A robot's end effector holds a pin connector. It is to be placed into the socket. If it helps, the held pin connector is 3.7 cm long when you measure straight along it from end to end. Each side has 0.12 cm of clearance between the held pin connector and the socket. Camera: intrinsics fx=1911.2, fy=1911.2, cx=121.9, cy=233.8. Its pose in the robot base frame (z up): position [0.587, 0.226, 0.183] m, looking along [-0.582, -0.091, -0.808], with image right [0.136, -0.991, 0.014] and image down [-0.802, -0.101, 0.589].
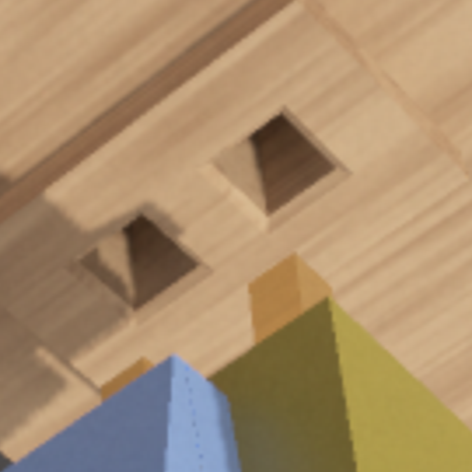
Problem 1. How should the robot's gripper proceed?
It's lined up and straight, so guide it straight in.
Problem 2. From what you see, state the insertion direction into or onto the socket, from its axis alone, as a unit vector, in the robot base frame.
[0.00, 0.00, -1.00]
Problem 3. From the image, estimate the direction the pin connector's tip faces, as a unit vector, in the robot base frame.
[0.00, 0.00, -1.00]
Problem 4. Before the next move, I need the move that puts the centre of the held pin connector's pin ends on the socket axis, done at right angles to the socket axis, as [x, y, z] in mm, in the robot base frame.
[-0.4, -0.2, 0.0]
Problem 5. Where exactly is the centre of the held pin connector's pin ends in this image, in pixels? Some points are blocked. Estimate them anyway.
(214, 337)
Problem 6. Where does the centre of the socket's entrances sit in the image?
(205, 221)
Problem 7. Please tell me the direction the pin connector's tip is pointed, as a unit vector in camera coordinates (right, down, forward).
[-0.01, -0.59, 0.81]
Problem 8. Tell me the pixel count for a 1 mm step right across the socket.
14.9
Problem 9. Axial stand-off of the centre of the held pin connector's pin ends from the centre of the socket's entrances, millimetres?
13 mm
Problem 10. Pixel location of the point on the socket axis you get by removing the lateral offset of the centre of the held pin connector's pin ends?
(216, 343)
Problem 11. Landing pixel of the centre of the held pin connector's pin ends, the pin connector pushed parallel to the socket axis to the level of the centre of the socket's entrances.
(204, 216)
